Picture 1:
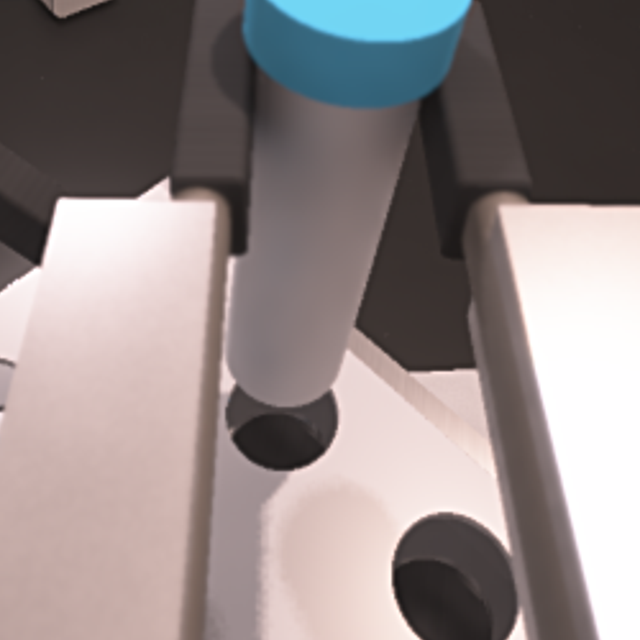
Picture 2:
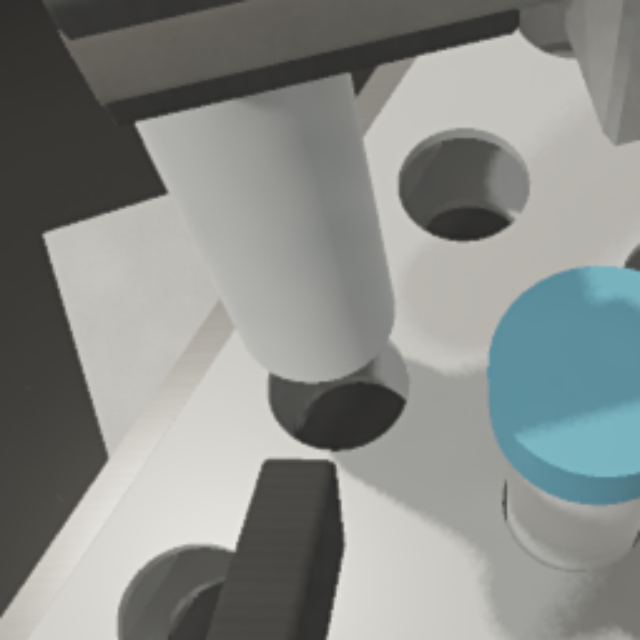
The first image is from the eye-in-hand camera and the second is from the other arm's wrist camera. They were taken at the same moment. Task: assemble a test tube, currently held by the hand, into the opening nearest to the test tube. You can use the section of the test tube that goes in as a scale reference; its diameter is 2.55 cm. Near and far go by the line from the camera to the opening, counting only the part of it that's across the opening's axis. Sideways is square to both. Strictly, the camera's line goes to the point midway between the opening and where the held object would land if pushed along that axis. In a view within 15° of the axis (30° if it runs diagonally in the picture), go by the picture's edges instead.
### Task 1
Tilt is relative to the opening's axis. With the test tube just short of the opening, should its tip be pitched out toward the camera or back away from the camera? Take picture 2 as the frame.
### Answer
Back away from the camera
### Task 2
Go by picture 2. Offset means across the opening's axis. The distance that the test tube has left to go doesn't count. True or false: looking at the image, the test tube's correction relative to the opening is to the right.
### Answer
False
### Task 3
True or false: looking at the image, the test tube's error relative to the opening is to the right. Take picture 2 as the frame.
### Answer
True
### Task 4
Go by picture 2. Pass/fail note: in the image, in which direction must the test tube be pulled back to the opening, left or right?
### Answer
Left
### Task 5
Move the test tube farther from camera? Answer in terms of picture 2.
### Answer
Yes
